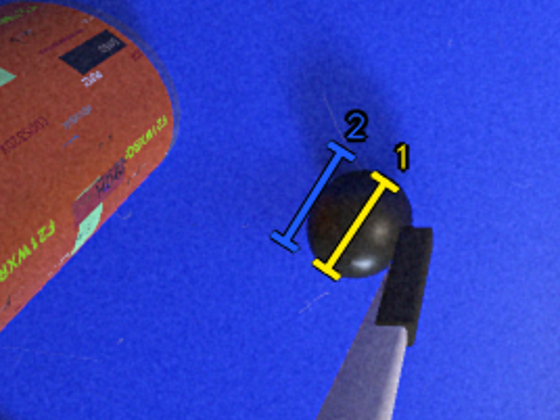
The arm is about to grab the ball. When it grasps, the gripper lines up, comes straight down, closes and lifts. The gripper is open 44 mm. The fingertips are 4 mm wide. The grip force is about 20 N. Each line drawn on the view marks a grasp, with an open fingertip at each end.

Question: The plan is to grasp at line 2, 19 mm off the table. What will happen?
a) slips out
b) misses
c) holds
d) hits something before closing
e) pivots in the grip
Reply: a
